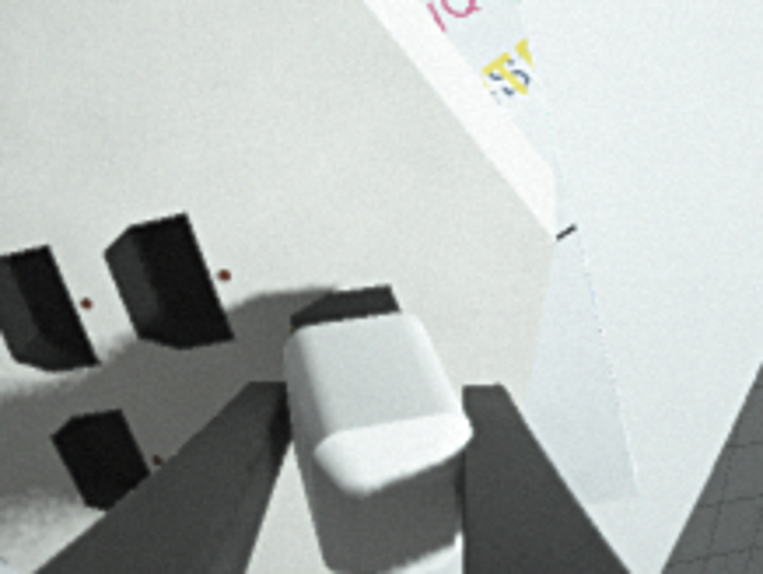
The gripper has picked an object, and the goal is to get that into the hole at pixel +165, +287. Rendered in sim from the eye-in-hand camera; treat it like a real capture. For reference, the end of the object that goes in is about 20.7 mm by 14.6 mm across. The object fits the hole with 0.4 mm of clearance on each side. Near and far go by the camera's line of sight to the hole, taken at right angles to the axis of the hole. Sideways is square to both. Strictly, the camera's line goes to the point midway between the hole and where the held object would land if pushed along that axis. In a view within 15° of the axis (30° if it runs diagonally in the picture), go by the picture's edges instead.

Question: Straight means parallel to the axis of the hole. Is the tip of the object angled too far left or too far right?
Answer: Too far left

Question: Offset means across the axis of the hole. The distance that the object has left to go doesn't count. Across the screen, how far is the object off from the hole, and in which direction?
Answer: 28.0 mm to the right

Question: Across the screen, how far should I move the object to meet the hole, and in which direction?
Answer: 28.0 mm to the left

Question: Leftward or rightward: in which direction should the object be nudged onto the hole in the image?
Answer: Leftward

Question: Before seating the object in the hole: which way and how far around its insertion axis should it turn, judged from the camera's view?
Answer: counterclockwise 15.0°

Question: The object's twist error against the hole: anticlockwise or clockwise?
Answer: The twist error is clockwise.
